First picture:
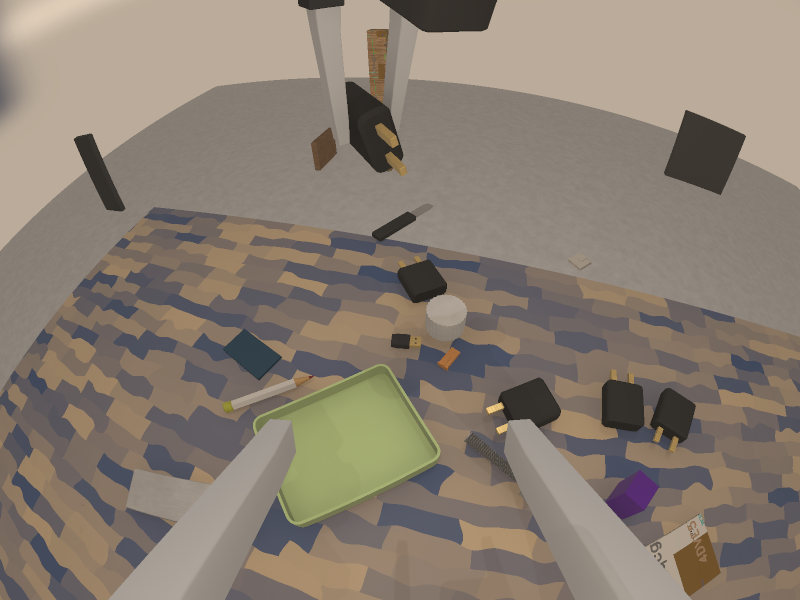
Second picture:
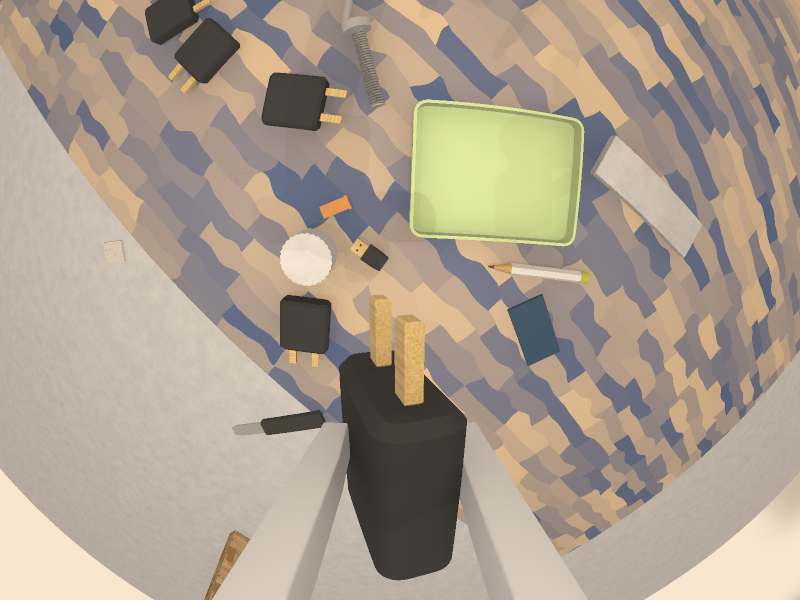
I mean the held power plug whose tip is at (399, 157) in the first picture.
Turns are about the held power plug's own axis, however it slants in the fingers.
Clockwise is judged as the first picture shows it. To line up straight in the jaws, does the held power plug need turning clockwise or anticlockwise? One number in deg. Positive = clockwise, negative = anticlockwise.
18
